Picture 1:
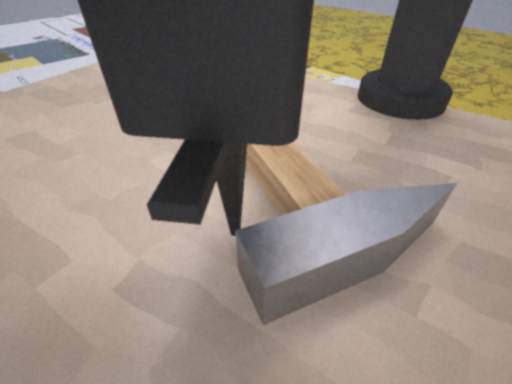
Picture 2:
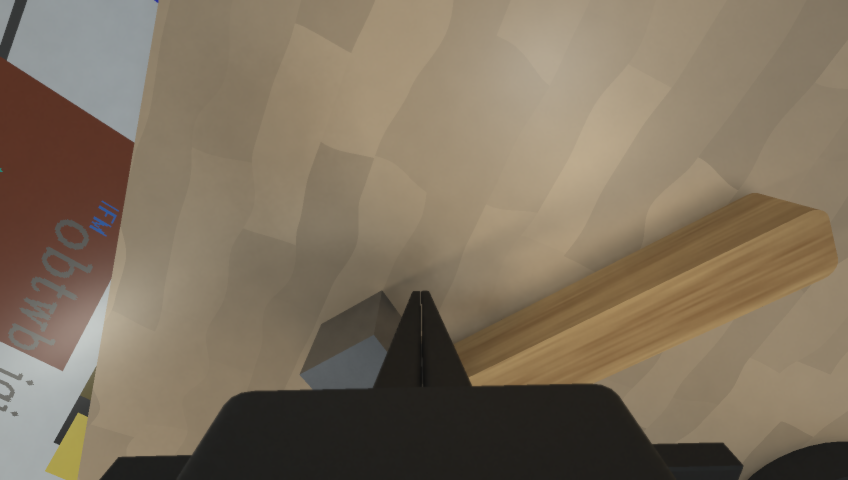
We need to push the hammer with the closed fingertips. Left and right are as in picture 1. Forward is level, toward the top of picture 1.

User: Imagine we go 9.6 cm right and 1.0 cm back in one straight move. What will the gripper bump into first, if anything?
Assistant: The hammer
